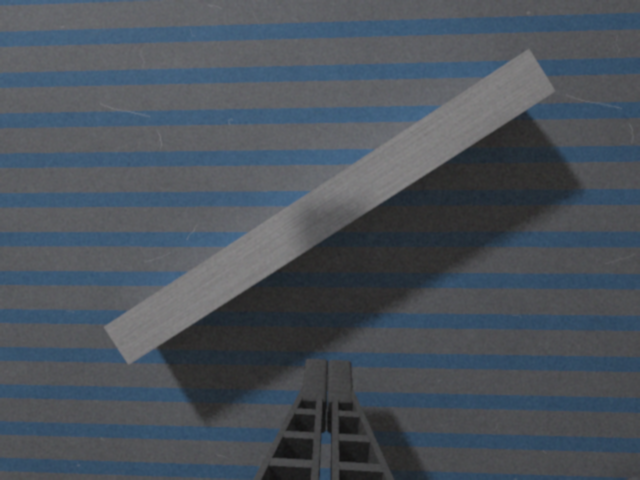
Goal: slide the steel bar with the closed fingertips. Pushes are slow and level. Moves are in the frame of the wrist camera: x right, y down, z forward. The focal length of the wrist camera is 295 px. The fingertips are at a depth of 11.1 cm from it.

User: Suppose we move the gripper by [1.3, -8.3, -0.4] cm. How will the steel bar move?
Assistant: It slides, and turns counterclockwise by about 10° (seen from above).
